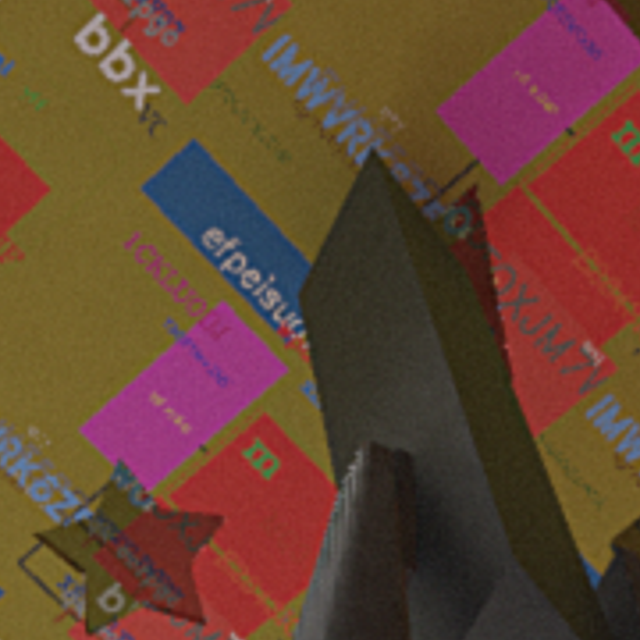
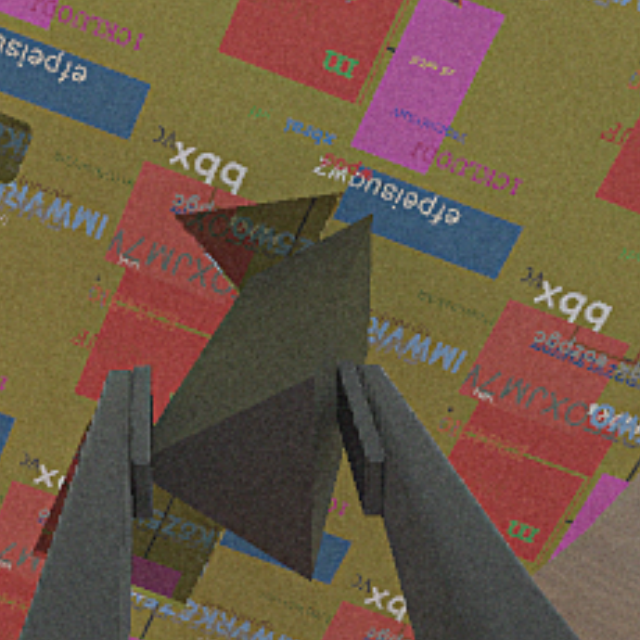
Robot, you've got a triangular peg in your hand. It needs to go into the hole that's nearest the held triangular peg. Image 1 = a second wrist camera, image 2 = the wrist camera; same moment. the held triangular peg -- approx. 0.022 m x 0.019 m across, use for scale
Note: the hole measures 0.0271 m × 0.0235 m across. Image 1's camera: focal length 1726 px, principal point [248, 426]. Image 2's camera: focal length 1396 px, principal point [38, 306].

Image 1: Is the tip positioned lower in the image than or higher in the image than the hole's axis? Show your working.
Tip at [378, 238], hole at [435, 296]
Gap along the axis ≈ 2.9 mm
Pushed straight in, it lands at [378, 233]
Its miss has a component of 62.3 px up in the image
Scale that way ≈ 7.63 px/mm
Offset = 62.3 / 7.63 = 8.2 mm
=> Higher
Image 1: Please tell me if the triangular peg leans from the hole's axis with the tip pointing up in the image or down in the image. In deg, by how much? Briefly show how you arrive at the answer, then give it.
Tip at [378, 238]
50 mm back along its center line: [444, 447]
If it were straight, that would be at [391, 351]
The difference has a component of 100.3 px down in the image
At about 9.54 px/mm, that's 100.3 / 9.54 = 10.5 mm
Its rear end leans asin(10.5 / 50) = 12° that way, so its tip points up in the image
=> 12 degrees up
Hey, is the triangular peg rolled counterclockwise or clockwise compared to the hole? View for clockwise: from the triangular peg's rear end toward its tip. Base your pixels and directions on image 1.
Counterclockwise
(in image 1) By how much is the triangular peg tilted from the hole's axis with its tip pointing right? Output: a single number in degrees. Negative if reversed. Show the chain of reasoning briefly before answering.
Tip at [378, 238]
50 mm back along its center line: [444, 447]
If it were straight, that would be at [391, 351]
The difference has a component of 57.0 px right
At about 10.06 px/mm, that's 57.0 / 10.06 = 5.7 mm
Its rear end leans asin(5.7 / 50) = 7° that way, so its tip points left
=> -7
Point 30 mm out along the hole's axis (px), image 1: [450, 364]
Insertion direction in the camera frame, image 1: [0.05, -0.32, 0.95]
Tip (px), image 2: [329, 280]
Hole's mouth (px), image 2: [263, 249]
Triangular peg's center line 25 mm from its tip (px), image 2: [313, 320]
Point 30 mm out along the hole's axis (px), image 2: [275, 324]
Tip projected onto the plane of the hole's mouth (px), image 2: [327, 273]
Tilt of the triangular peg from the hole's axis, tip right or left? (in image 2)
Right
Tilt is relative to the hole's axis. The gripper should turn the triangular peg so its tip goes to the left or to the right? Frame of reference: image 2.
So the tip goes to the left.
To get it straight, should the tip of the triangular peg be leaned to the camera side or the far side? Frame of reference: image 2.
Lean it 11° to the camera side.
